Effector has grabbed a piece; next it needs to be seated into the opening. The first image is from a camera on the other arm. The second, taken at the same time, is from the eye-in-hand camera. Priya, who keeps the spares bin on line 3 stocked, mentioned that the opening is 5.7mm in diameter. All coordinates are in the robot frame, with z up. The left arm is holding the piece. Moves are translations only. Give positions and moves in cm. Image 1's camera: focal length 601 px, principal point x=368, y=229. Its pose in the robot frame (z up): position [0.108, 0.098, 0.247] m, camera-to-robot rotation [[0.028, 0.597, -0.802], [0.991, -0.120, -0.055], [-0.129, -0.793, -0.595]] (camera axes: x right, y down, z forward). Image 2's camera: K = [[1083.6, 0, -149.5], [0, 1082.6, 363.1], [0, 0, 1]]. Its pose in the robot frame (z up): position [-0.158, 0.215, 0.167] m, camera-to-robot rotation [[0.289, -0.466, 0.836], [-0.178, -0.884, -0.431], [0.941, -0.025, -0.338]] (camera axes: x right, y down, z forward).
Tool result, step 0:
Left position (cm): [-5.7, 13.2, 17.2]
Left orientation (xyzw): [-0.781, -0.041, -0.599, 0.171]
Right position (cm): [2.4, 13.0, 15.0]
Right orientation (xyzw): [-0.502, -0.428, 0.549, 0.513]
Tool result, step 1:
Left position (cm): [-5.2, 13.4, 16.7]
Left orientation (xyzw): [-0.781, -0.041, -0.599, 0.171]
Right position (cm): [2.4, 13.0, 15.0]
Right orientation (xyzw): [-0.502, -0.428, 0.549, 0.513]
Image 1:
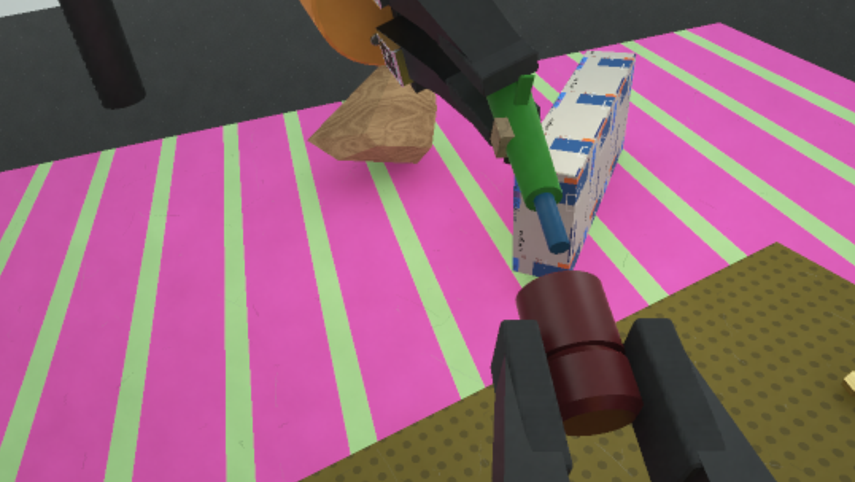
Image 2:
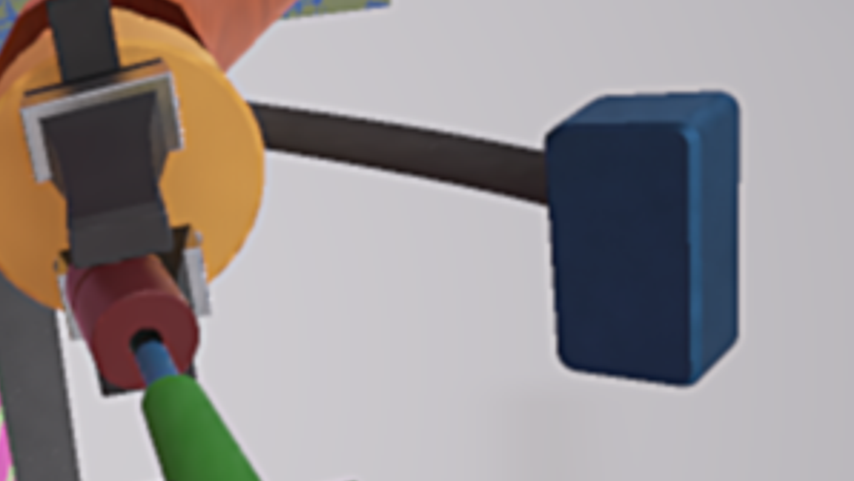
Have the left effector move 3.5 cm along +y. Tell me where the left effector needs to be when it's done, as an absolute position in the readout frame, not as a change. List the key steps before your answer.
Now at [-5.2, 13.4, 16.7]
Move by [0.0, 3.5, 0.0]
x: -5.2 + 0.0 = -5.2
y: 13.4 + 3.5 = 16.9
z: 16.7 + 0.0 = 16.7
Answer: [-5.2, 16.9, 16.7]

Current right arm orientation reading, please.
[-0.502, -0.428, 0.549, 0.513]

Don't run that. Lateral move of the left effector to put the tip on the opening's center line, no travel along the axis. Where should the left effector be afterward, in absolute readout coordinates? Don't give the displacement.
[-5.1, 13.0, 16.9]
